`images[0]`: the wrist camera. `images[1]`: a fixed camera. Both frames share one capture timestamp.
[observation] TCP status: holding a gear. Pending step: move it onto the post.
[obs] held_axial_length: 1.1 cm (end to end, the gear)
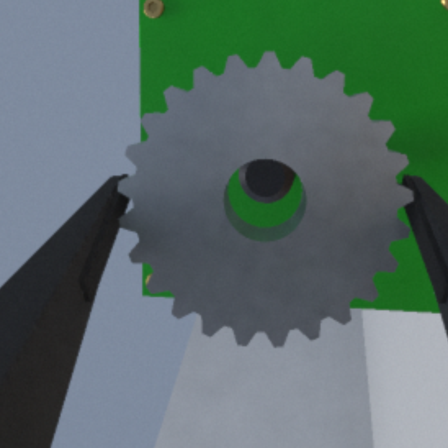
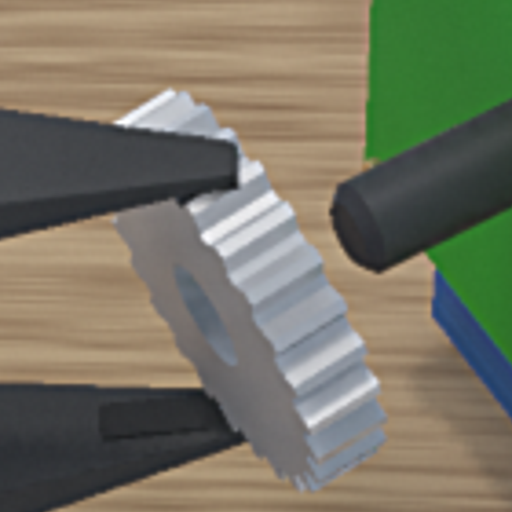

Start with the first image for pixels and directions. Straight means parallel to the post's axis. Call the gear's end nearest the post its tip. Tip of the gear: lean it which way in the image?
Right

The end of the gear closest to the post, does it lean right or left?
It leans left.

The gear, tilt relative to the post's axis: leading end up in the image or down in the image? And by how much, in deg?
Down, 1.4°

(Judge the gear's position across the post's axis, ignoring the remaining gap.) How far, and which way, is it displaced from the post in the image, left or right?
2 mm right

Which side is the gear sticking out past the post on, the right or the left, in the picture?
right

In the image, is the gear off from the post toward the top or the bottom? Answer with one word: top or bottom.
bottom

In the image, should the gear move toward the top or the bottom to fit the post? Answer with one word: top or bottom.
top
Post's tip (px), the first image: [265, 177]
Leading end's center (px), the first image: [265, 190]
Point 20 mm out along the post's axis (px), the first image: [252, 193]
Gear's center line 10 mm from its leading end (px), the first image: [264, 199]
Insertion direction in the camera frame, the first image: [0.14, -0.04, 0.99]
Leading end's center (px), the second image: [272, 273]
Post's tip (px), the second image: [348, 234]
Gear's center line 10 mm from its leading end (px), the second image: [213, 310]
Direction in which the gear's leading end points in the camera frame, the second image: [0.84, -0.54, 0.08]
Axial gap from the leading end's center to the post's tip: 12 mm
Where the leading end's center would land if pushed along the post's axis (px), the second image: [344, 237]
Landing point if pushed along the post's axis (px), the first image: [271, 180]
